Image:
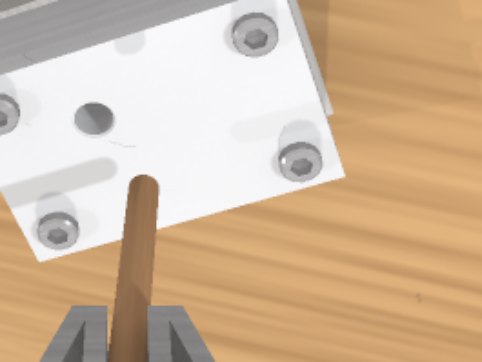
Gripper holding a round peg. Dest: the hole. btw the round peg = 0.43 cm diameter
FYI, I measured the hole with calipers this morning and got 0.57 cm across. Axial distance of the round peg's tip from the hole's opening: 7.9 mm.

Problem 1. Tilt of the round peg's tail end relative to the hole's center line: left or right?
Left
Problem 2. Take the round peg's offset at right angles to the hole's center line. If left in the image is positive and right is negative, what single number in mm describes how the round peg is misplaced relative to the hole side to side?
-7.2 mm
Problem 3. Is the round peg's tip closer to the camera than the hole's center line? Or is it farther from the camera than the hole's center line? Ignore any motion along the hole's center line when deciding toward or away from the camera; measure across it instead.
Farther
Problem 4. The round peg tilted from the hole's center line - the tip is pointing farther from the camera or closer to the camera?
Farther
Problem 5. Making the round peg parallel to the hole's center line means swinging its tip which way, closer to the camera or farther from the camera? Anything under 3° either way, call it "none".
Closer
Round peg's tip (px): (143, 187)
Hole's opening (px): (93, 120)
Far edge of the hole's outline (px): (93, 136)
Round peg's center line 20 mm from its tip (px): (134, 283)
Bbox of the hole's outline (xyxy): [74, 103, 113, 136]
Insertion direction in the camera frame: [0.00, -0.46, 0.89]
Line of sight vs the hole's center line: 36°
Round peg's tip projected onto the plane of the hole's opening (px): (143, 152)
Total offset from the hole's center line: 9.2 mm
